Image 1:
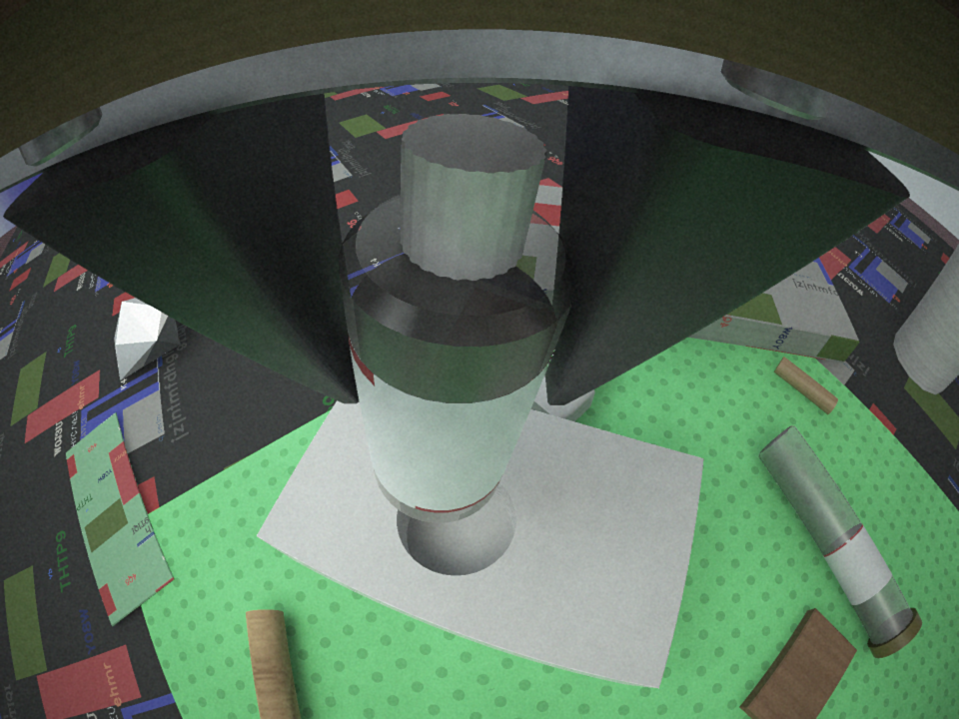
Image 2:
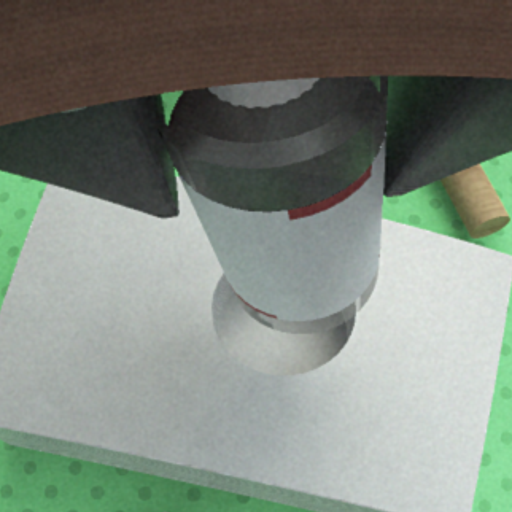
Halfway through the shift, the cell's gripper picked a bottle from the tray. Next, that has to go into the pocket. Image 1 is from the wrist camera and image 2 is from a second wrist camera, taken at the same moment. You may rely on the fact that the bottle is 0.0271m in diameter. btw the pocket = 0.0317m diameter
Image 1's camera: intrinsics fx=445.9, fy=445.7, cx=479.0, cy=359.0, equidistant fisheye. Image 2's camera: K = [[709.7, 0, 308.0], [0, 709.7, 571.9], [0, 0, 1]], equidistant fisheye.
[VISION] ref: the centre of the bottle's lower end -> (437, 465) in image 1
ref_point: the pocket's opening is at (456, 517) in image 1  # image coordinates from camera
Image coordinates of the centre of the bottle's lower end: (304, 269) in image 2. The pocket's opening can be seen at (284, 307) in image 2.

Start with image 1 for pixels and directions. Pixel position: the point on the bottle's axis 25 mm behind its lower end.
(443, 404)
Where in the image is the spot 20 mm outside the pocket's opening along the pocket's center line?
(450, 489)
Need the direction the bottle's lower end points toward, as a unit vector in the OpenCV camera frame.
[-0.12, 0.61, 0.78]
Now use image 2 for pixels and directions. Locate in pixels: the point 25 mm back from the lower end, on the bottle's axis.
(291, 203)
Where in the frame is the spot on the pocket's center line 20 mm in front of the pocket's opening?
(287, 269)
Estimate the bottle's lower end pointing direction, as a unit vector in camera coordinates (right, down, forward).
[0.07, 0.00, 1.00]
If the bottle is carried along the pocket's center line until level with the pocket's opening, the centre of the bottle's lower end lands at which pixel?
(297, 319)
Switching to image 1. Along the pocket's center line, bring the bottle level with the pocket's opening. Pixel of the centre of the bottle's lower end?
(447, 505)
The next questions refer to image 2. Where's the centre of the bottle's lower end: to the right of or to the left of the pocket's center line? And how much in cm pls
0.3 cm right
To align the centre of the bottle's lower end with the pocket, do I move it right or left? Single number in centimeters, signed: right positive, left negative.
-0.3
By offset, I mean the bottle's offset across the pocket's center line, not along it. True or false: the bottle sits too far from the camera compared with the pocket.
False
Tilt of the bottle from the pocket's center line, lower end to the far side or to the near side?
far side
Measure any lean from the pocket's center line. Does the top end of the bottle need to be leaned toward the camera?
No
